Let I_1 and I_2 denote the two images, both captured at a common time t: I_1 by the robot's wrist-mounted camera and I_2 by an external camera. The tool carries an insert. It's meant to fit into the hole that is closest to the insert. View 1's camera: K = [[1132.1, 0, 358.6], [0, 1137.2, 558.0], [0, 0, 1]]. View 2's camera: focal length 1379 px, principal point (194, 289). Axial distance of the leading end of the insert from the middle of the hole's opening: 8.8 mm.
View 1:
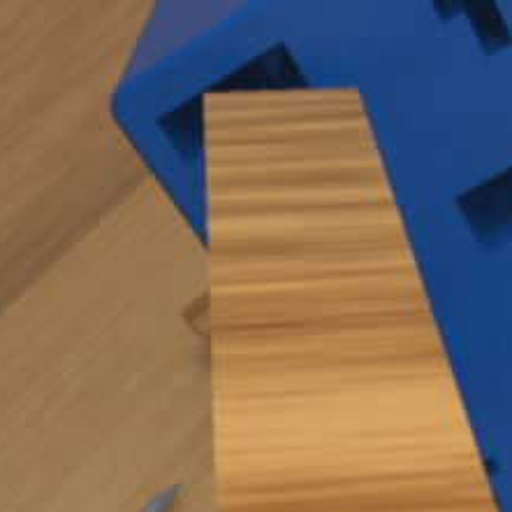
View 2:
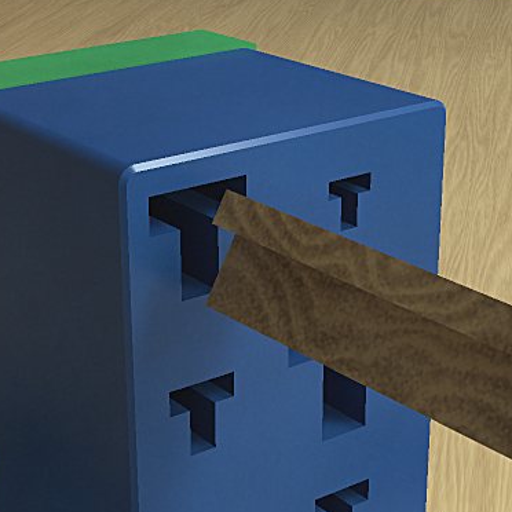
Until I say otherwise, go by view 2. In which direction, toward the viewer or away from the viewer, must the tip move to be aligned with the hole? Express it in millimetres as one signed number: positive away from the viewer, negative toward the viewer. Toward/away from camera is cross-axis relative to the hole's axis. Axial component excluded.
-4.3

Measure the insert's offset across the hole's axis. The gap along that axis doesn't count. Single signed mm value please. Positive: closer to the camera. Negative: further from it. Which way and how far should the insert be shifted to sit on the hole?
4.3

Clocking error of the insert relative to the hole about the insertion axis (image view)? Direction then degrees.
CW 30 deg

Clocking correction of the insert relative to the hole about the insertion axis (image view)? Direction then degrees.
CCW 30 deg

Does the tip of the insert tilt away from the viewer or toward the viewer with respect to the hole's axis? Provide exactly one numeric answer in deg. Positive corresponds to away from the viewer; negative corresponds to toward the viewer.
-6

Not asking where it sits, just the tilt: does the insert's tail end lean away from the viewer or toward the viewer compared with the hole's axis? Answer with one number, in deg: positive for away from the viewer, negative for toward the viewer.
6
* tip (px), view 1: (284, 166)
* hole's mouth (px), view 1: (260, 147)
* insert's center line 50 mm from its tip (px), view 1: (309, 323)
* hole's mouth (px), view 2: (199, 241)
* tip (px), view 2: (240, 257)
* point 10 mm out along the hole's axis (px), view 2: (228, 255)
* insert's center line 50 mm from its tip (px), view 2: (428, 343)
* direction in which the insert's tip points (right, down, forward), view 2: [-0.65, -0.32, 0.69]
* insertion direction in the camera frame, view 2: [-0.57, -0.30, 0.77]
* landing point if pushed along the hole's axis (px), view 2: (215, 245)
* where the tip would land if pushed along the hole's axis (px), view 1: (286, 144)
